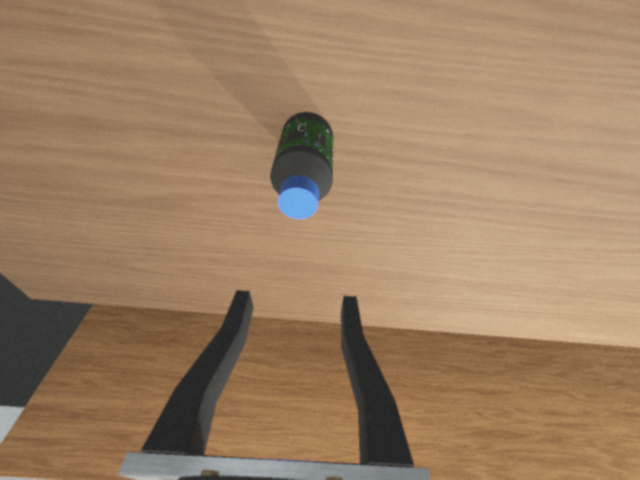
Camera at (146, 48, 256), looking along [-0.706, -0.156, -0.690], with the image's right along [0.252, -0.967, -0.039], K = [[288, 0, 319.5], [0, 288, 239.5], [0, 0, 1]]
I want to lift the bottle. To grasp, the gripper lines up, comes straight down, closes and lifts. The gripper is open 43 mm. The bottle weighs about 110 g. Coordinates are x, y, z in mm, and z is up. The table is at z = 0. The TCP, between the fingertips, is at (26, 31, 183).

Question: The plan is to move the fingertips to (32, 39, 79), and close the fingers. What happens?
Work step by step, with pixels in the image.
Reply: Open fingertips: (271, 167) and (331, 170)
Their height above the table: 79 mm
Way in: clear.
The fingers overlap it by 19 mm from their tips.
They meet a corner or a slope.
That's too steep for friction to hold.
Answer: It slips out of the fingers as they lift.

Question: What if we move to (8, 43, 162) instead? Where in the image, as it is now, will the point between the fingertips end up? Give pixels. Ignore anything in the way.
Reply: (274, 283)

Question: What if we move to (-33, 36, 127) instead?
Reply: (281, 276)

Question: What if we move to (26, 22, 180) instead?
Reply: (316, 299)

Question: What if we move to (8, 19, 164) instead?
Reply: (314, 293)
